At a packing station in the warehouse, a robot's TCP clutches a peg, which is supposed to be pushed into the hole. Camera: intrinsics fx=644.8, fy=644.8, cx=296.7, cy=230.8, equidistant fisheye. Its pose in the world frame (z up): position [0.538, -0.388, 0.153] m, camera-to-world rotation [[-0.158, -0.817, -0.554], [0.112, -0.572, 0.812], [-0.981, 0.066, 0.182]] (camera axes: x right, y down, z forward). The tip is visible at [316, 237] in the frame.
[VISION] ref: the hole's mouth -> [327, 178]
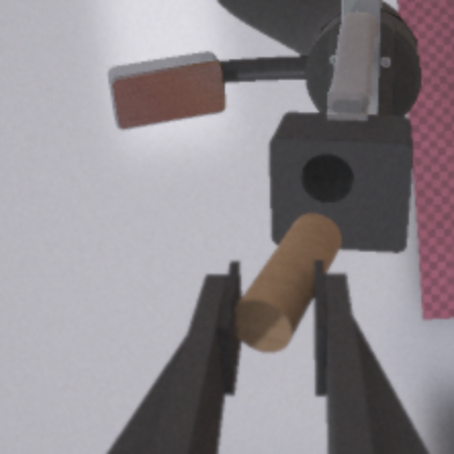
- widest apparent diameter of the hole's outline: 53 px
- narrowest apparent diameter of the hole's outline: 48 px
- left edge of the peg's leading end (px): [291, 228]
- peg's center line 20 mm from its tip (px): [292, 275]
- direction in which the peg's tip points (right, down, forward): [0.31, -0.46, 0.83]
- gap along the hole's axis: 27 mm
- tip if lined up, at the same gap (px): [317, 218]
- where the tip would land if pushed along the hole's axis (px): [326, 195]
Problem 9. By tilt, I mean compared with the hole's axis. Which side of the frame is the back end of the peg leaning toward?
Left
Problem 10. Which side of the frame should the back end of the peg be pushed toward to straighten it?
Right
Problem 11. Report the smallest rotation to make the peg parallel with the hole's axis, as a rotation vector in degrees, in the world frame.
[10, 1, -1]
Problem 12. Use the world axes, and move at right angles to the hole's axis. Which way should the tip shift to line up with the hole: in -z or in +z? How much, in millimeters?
1 mm -z
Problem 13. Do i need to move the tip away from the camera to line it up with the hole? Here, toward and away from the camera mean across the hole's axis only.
no
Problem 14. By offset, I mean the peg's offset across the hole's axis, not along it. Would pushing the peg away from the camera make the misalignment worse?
Yes
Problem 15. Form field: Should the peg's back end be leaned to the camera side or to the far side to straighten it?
The back end should be leaned 3° to the camera side.
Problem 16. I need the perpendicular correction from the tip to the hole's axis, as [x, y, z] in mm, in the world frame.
[5.5, 0.7, -1.1]
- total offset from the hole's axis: 6 mm
